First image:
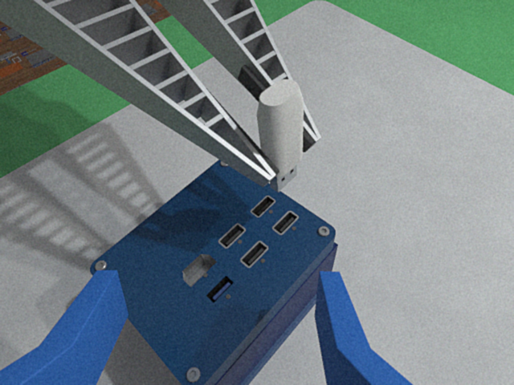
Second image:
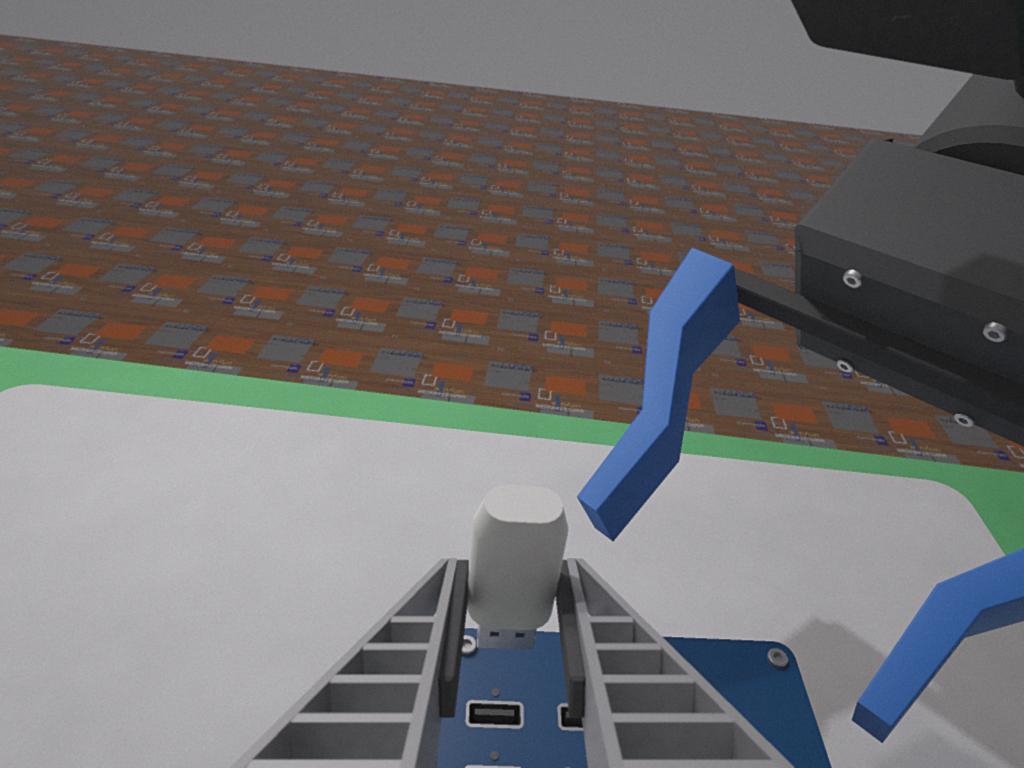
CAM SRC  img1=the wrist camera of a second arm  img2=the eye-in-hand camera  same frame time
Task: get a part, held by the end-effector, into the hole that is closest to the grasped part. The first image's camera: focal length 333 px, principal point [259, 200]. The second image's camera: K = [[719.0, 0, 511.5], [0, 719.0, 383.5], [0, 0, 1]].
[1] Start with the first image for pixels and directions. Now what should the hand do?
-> It's lined up and straight, so guide it straight in.
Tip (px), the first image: [283, 181]
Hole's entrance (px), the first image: [285, 222]
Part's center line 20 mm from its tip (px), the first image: [282, 147]
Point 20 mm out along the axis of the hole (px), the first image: [284, 199]
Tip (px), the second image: [505, 639]
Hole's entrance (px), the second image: [494, 714]
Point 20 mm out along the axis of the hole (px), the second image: [500, 672]
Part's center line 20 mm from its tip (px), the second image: [512, 584]
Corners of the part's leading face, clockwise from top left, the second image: [477, 628], [532, 631], [533, 650], [476, 648]
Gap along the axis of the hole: 33.6 mm
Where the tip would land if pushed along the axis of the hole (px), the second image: [494, 714]
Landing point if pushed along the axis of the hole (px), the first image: [285, 222]
